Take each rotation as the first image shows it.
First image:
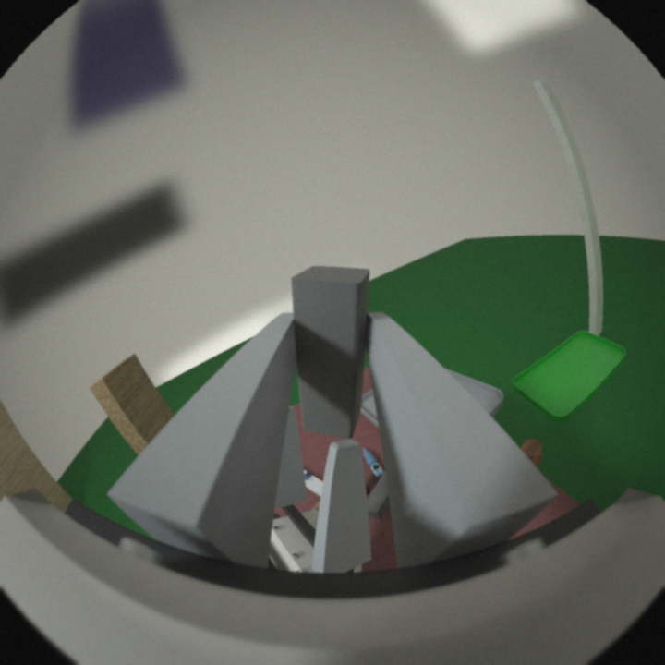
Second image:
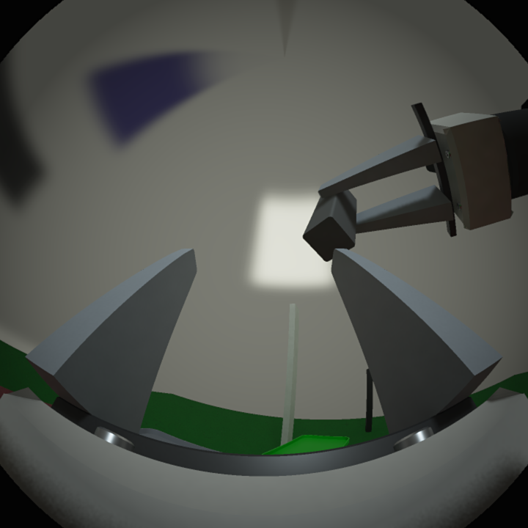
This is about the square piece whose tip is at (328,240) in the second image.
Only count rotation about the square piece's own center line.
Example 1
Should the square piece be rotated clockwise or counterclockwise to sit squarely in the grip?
Counterclockwise

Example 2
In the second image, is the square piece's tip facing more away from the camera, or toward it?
Toward
